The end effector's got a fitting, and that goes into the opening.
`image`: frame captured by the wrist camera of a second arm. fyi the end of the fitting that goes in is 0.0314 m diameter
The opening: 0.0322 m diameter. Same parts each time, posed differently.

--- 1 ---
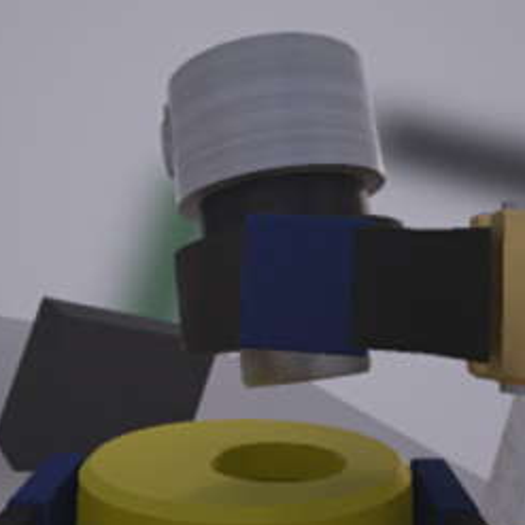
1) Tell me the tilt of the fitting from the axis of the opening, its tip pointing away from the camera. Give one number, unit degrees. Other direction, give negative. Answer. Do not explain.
-6

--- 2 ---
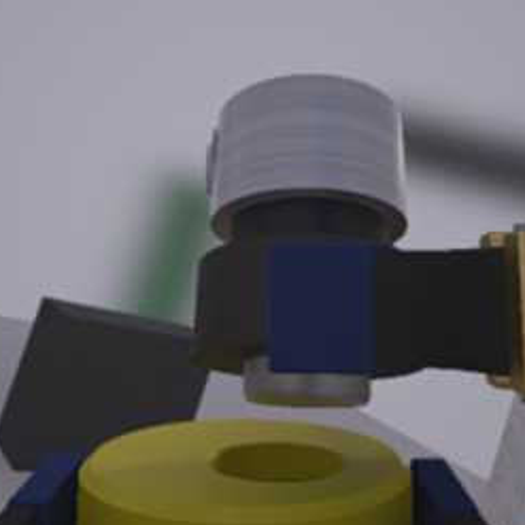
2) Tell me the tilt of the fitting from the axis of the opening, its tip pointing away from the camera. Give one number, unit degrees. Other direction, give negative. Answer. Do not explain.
-16

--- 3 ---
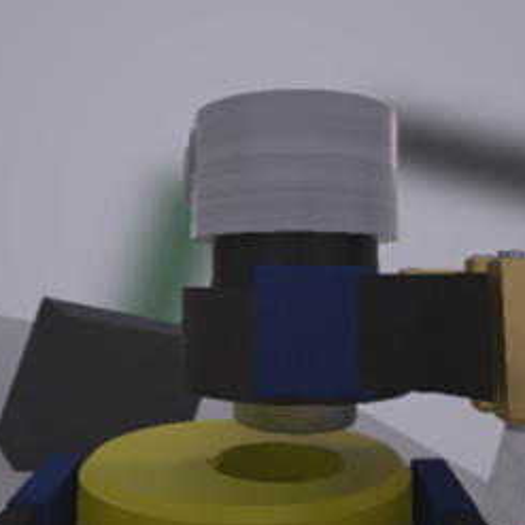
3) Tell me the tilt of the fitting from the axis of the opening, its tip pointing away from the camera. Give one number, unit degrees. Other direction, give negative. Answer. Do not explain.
0
